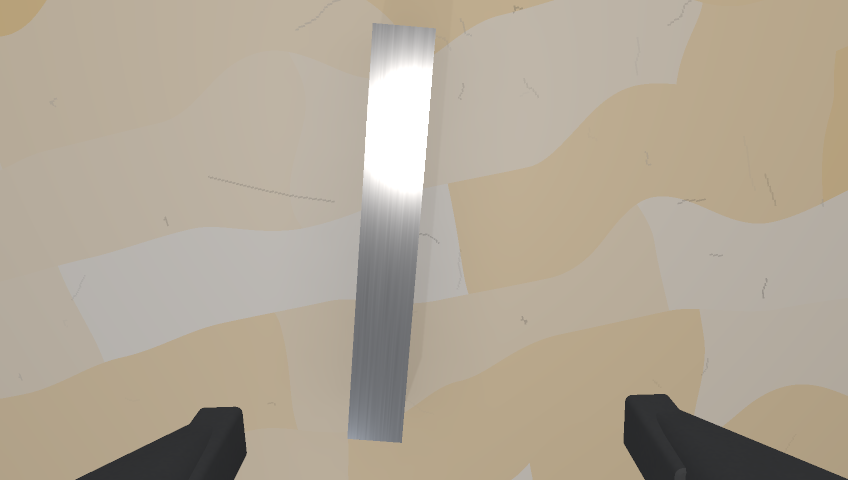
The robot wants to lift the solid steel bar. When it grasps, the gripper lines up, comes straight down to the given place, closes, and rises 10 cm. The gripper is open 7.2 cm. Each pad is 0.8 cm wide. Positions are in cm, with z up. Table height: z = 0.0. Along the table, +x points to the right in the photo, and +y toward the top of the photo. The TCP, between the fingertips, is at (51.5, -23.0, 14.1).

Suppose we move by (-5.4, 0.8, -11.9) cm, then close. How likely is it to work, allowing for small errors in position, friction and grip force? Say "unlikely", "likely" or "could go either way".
unlikely

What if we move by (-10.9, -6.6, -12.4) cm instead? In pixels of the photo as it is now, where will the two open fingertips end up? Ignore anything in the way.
(74, 420) and (249, 415)

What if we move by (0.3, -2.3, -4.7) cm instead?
(310, 418) and (573, 410)
